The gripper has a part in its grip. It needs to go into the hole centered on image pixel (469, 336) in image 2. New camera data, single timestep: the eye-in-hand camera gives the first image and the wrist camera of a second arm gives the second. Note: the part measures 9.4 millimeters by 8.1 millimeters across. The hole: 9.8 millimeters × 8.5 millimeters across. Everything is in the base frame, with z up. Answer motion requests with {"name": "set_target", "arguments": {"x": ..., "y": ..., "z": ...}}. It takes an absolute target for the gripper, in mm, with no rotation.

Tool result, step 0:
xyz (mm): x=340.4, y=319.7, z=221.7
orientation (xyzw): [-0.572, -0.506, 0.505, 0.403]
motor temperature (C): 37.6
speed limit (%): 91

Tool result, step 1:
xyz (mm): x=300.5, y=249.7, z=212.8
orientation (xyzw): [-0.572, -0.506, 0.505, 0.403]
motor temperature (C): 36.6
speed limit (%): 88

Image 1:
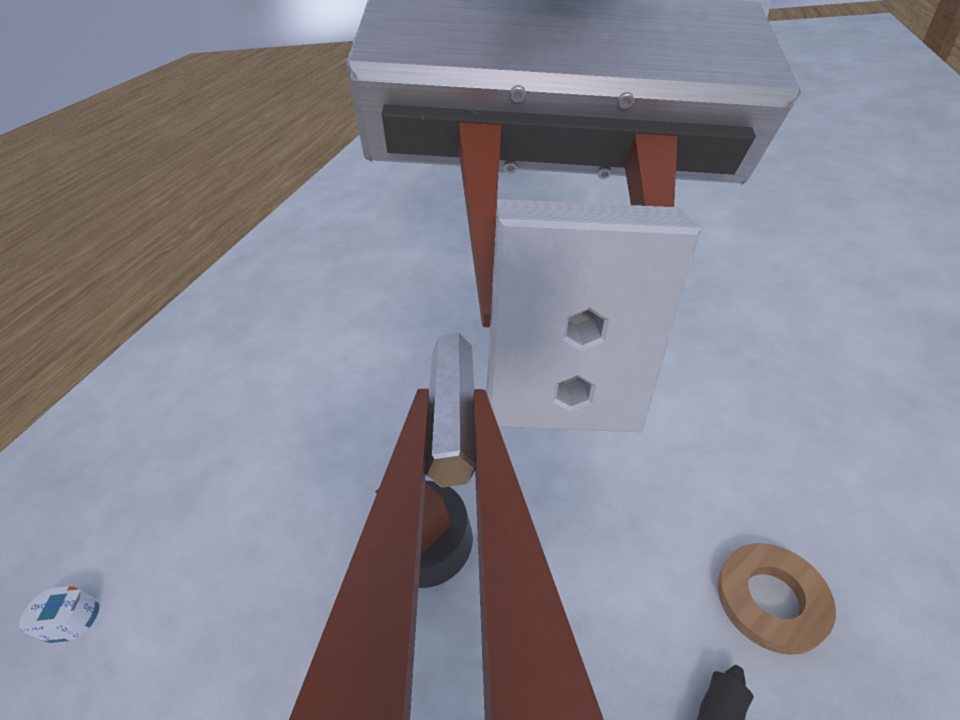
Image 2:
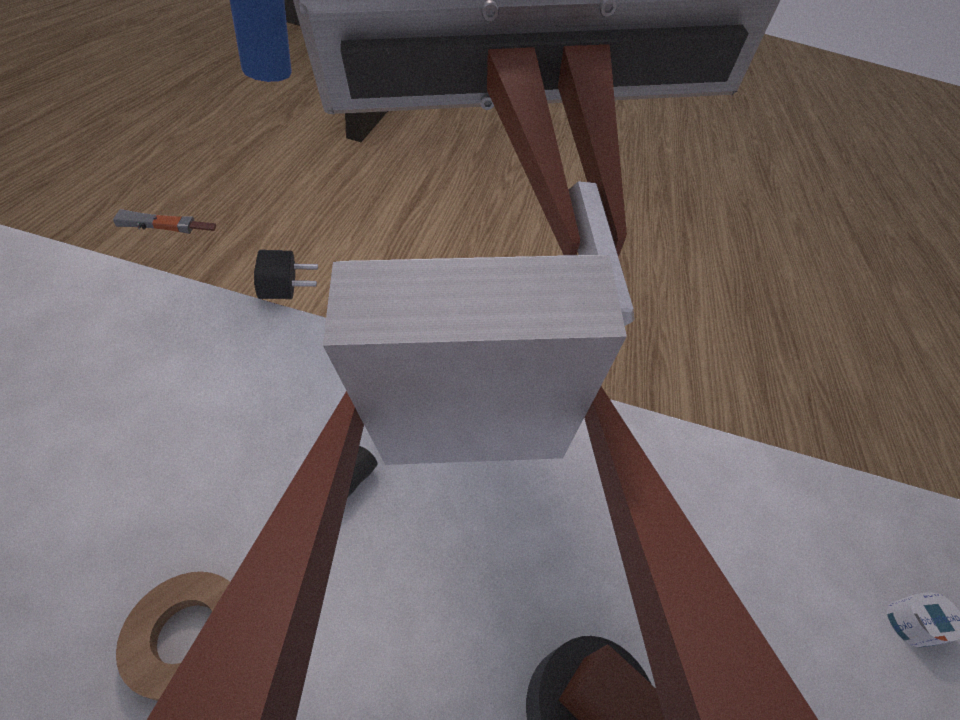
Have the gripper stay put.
{"name": "set_target", "arguments": {"x": 300.5, "y": 249.7, "z": 212.8}}
